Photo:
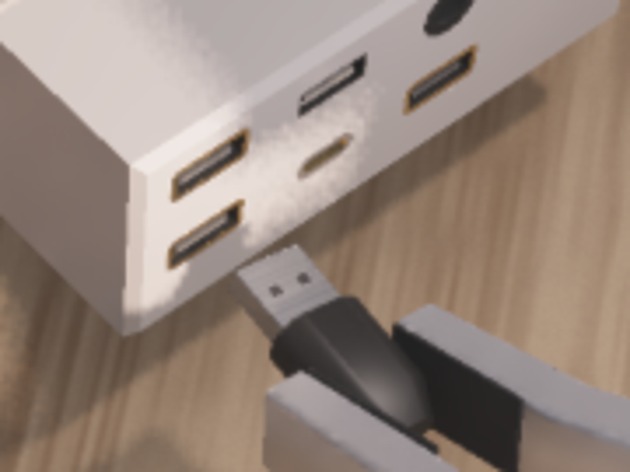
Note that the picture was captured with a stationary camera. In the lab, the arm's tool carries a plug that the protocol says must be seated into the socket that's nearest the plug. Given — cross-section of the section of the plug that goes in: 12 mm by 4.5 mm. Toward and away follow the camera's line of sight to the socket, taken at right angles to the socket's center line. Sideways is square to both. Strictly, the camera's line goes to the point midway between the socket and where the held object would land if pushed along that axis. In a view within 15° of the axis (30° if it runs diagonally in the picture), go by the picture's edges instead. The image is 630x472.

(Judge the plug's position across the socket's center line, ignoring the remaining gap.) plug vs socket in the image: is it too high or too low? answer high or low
high

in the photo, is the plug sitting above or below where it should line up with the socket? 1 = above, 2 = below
1

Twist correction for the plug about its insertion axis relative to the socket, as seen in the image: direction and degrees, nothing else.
counterclockwise 12°

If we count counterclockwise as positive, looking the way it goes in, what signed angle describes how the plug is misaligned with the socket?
-12°

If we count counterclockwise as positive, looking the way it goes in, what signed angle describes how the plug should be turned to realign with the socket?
12°

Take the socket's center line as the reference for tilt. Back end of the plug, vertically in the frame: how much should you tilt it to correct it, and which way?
6°, up

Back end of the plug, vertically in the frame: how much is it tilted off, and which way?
6°, down
